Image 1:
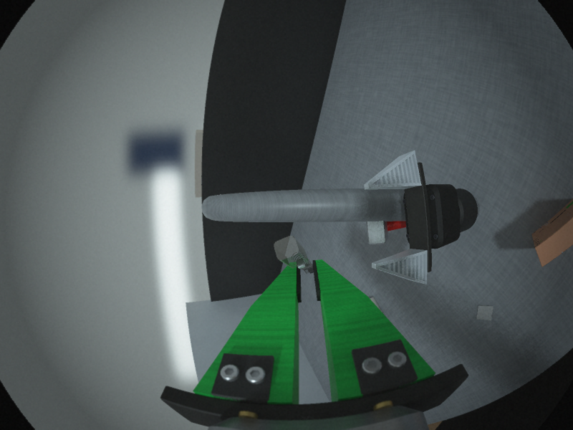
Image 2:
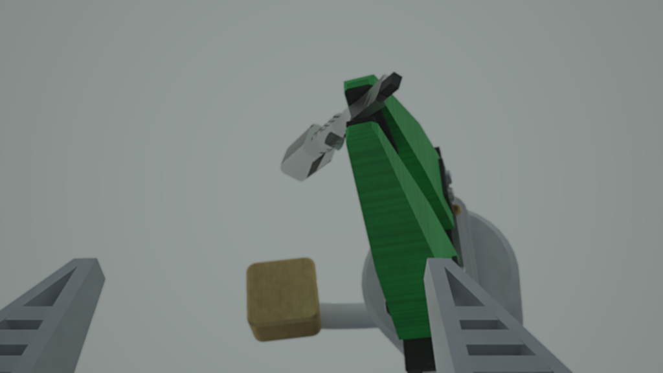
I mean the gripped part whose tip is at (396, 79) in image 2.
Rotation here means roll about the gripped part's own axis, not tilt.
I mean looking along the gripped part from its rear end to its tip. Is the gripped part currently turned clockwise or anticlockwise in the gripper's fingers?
anticlockwise
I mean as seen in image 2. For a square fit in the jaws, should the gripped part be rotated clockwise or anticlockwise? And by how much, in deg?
14.3° anticlockwise
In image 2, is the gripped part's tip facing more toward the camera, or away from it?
toward
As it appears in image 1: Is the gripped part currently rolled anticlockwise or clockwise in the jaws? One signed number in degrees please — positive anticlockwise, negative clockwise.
14.3
